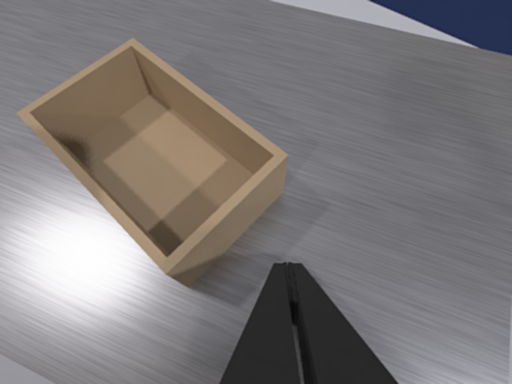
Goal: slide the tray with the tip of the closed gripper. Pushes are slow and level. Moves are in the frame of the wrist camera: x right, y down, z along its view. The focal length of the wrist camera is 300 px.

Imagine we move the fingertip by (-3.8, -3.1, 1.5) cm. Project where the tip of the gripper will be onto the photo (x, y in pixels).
(202, 197)

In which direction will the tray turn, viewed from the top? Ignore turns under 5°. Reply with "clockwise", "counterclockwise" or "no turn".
no turn

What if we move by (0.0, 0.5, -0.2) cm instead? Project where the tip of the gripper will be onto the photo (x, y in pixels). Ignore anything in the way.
(287, 286)

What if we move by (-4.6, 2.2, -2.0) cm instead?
(161, 351)

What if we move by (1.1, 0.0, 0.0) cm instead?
(314, 272)
